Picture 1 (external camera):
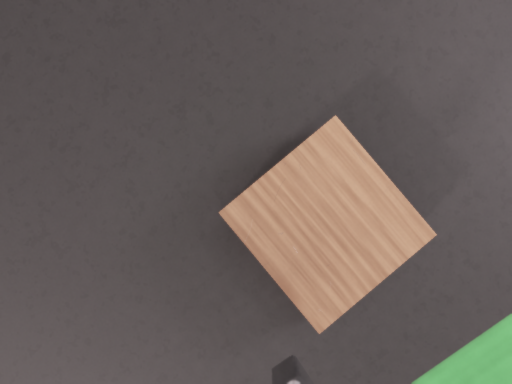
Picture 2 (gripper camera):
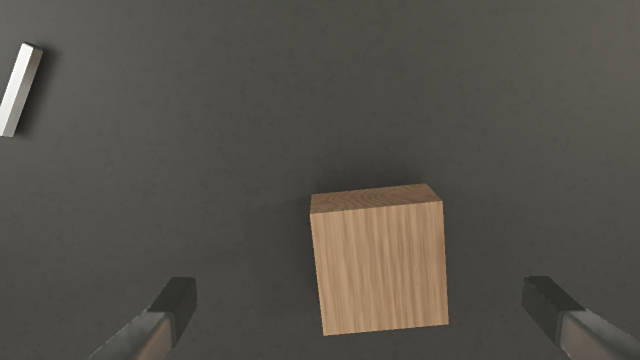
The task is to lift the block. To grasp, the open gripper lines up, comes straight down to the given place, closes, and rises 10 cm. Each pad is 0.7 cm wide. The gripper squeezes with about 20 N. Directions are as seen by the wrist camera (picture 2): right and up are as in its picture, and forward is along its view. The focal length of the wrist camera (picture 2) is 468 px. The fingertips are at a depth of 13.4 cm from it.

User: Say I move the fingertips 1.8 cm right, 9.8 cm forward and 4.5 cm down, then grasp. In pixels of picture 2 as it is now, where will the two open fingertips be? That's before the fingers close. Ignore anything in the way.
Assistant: (284, 336) and (472, 335)

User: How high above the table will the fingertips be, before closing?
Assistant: 1.3 cm

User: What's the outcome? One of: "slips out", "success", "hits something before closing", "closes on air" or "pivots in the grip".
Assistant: closes on air
